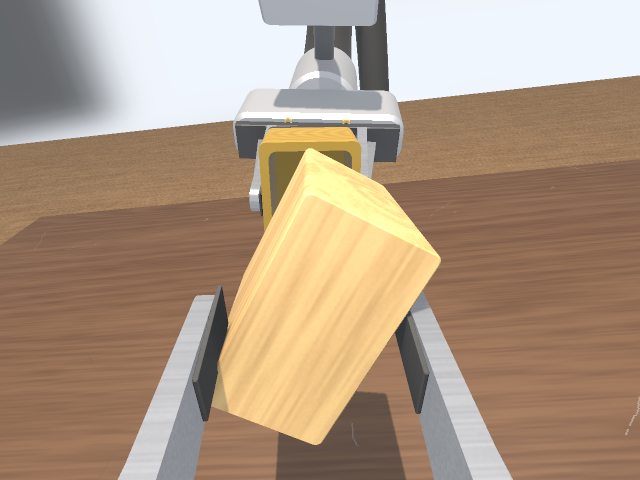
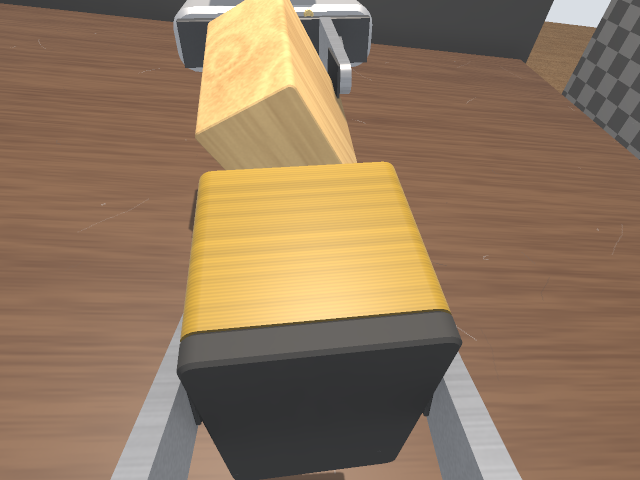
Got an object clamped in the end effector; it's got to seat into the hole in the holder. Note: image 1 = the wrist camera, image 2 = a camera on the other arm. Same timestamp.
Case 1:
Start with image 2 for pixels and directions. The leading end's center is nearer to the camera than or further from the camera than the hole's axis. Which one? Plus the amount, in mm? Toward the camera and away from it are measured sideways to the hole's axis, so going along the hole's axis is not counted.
nearer, 5 mm
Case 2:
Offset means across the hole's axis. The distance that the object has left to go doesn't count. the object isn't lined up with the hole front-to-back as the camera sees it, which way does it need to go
back, away from the camera
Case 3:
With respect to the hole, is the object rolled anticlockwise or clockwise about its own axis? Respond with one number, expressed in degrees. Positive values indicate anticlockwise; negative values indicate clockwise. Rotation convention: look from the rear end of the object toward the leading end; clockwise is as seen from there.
-28
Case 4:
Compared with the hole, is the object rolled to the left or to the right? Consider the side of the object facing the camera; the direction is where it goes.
left
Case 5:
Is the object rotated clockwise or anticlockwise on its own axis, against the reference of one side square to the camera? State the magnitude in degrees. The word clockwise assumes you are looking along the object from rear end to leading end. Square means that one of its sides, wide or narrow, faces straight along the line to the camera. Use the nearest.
clockwise, 25°
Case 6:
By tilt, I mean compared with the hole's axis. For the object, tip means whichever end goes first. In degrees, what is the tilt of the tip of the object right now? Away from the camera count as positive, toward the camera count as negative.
+4°
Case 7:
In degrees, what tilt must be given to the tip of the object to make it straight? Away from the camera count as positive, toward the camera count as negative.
-4°
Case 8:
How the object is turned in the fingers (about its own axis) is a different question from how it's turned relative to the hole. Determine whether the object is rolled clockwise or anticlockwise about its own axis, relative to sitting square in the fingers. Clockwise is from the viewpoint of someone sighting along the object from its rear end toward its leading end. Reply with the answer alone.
clockwise
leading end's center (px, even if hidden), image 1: [311, 234]
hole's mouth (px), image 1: [311, 218]
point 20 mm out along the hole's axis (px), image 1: [312, 236]
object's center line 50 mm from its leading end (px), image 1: [313, 300]
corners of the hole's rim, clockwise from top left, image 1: [267, 151], [352, 150], [349, 275], [275, 277]
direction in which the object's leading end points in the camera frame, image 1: [-0.03, -0.34, 0.94]
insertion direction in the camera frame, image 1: [-0.03, -0.41, 0.91]
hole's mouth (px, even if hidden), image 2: [300, 265]
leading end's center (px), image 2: [292, 177]
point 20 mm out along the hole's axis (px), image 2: [294, 214]
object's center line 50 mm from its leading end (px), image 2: [282, 87]
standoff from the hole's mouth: 31 mm
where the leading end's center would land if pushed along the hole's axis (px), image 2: [301, 252]
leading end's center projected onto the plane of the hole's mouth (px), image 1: [310, 206]
